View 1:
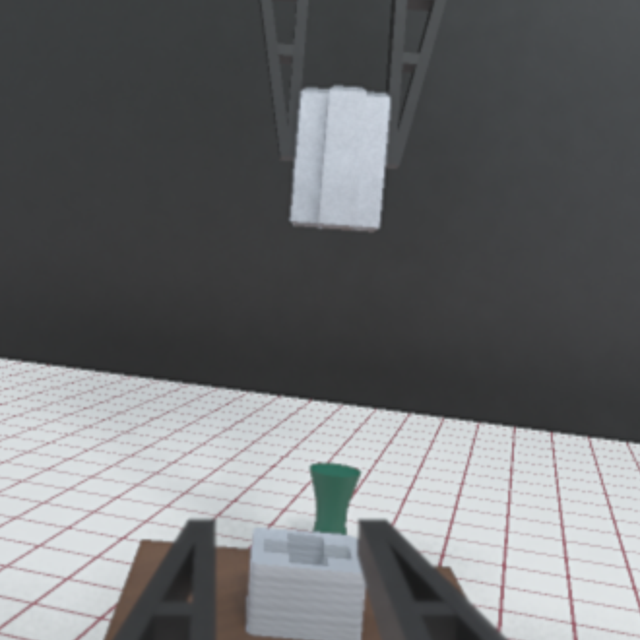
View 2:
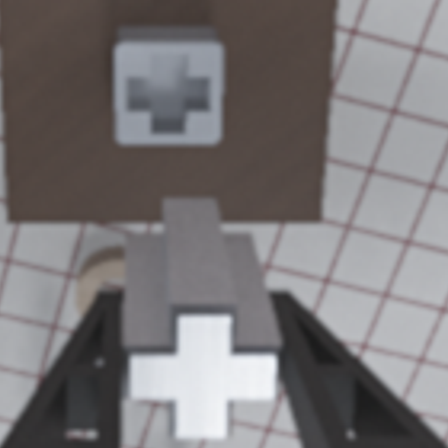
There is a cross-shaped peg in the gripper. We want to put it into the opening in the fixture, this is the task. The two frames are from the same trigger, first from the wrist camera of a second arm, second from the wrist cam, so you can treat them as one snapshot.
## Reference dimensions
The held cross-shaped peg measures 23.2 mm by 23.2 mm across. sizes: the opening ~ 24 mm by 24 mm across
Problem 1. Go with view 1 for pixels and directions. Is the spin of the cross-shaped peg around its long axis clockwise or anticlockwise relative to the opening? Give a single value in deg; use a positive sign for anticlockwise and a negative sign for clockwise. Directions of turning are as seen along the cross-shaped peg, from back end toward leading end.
0
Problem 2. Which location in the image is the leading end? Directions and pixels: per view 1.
(333, 228)
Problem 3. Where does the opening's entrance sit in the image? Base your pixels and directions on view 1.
(306, 549)
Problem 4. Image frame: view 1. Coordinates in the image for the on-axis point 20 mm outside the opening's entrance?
(312, 477)
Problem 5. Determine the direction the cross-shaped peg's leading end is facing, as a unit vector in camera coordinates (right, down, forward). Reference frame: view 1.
[-0.07, 0.99, 0.07]
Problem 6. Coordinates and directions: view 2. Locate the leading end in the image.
(187, 251)
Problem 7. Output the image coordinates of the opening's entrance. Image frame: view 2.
(168, 94)
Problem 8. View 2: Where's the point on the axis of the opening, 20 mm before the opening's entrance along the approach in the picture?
(171, 119)
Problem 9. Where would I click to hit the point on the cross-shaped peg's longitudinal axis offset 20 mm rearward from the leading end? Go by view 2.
(194, 313)
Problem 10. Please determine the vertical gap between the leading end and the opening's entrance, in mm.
88.2
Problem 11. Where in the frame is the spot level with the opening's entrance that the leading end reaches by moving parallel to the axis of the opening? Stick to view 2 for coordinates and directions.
(168, 95)
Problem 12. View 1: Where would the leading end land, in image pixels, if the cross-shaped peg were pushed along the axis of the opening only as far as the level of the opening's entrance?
(306, 549)
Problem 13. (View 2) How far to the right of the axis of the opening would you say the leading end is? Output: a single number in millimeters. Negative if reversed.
-0.1
